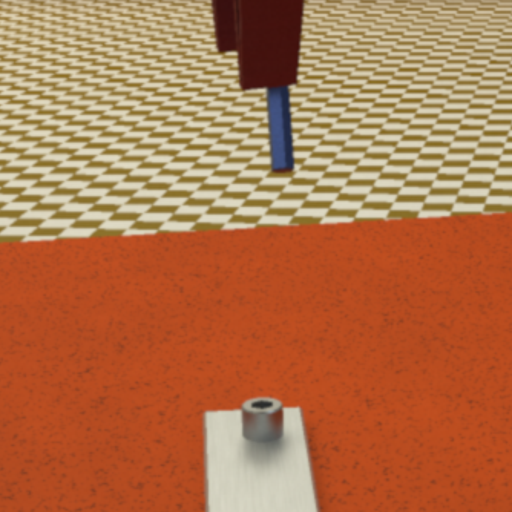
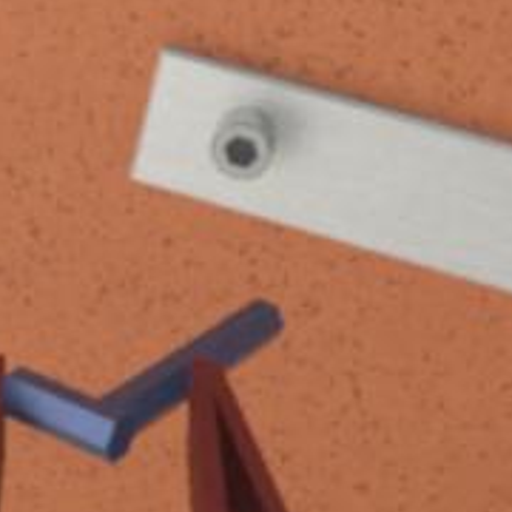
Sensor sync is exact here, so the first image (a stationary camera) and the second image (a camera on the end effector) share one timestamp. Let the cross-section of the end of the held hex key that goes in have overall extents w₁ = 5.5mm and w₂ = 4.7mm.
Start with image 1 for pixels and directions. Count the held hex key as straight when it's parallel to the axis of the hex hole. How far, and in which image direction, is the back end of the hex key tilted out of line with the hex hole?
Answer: 2° to the left
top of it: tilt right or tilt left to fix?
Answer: right
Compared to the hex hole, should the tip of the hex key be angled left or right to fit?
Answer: Left.
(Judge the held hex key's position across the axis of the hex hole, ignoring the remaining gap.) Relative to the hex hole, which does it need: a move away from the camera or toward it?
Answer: away
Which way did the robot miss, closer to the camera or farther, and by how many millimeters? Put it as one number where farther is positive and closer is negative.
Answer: -8.6 mm
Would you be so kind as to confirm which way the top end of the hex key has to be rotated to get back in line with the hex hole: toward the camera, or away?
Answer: Toward
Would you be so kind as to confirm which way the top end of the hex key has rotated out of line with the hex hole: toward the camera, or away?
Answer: Away
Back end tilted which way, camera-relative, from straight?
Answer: Away from the camera.
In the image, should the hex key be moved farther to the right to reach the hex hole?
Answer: No
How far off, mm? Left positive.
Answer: -6.7 mm
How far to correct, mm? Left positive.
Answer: 6.7 mm
